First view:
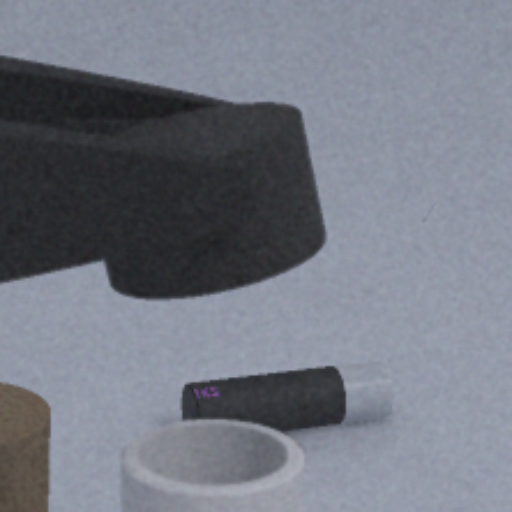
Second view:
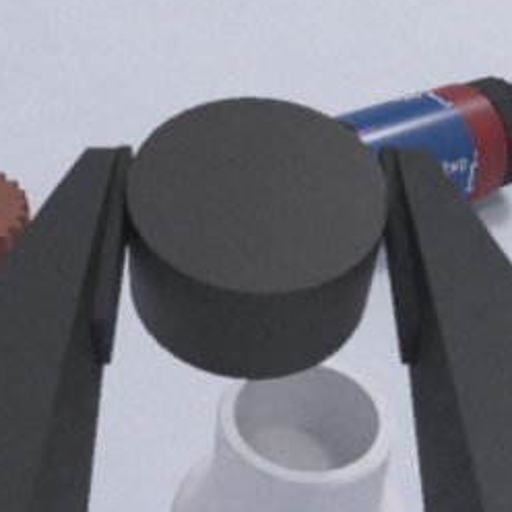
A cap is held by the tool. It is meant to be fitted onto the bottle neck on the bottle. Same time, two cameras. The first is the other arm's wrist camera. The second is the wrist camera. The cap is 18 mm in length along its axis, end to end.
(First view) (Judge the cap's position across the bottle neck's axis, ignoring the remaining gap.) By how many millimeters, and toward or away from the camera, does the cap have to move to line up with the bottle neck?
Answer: 10 mm toward the camera.

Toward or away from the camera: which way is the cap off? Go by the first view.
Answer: Away from the camera

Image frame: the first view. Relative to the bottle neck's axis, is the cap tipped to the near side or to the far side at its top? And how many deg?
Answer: far side, 2°

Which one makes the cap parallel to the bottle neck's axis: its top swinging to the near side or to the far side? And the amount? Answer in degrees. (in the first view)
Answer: near side, 2°

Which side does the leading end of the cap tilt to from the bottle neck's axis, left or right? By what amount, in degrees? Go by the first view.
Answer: right, 13°

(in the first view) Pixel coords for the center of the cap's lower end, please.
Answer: (218, 259)

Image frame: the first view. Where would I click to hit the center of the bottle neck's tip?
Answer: (213, 453)

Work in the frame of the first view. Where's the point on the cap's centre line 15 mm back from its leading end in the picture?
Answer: (195, 157)

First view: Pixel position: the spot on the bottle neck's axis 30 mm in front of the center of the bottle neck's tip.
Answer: (214, 250)

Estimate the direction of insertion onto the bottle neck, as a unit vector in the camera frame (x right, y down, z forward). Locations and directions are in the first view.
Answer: [-0.03, 0.92, 0.39]

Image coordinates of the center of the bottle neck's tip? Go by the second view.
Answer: (306, 414)

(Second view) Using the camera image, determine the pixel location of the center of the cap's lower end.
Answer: (249, 279)

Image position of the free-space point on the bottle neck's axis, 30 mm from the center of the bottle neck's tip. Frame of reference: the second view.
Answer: (329, 253)

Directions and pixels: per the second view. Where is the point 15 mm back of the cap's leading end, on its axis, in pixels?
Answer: (256, 204)

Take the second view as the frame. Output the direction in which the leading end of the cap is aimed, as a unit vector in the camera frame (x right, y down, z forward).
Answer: [-0.07, 0.67, 0.74]

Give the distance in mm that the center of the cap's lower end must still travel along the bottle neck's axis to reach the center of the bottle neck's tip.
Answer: 25 mm

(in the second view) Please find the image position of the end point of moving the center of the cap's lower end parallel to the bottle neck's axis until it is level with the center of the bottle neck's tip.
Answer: (237, 413)

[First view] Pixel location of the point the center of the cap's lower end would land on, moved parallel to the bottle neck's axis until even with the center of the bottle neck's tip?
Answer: (217, 425)

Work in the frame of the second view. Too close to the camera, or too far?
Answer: Too close.

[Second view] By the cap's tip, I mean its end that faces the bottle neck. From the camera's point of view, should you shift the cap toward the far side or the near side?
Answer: The far side
